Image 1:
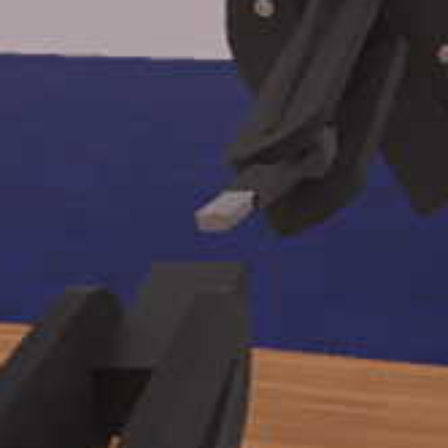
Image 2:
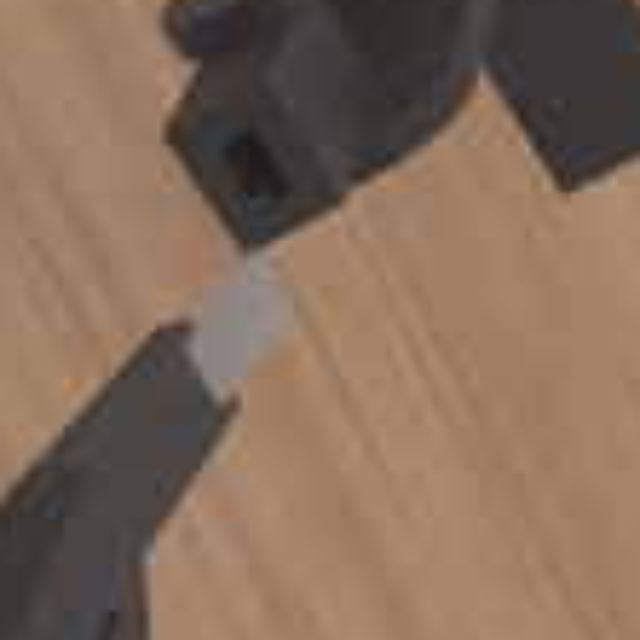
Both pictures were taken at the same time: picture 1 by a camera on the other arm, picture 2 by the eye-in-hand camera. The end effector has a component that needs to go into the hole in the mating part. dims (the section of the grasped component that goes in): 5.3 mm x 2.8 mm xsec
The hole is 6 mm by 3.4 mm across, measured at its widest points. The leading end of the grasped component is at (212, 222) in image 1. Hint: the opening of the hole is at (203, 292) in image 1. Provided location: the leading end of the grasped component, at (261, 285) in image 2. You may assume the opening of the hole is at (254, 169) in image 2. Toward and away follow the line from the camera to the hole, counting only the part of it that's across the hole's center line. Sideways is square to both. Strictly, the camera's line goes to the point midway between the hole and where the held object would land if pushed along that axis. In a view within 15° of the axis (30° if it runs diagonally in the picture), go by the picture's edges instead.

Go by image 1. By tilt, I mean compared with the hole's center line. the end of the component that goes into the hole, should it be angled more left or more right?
right

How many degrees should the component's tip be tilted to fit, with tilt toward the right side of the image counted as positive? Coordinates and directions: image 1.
9°
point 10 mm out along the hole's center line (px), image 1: (221, 256)
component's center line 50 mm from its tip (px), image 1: (300, 153)

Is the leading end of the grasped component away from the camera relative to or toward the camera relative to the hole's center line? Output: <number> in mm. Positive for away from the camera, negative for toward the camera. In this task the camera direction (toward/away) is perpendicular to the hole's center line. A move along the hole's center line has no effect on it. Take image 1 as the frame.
0

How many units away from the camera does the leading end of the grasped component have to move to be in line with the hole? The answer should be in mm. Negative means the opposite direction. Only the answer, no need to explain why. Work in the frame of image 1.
0
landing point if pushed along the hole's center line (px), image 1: (181, 279)

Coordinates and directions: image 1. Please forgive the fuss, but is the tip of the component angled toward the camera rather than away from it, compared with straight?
Yes

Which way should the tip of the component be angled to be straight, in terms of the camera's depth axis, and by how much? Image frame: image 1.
Away from the camera, 8°
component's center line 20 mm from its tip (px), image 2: (145, 436)
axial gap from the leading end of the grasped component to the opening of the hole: 17 mm
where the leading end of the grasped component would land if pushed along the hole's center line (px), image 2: (296, 186)

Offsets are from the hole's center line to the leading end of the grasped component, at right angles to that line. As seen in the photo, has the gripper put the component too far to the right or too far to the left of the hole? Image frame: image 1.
It has put it too far to the left.

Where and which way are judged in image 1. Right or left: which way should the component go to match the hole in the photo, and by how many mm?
Right, 3 mm

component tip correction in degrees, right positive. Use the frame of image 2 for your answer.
-10

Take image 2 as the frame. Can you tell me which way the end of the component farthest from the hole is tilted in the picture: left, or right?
Left
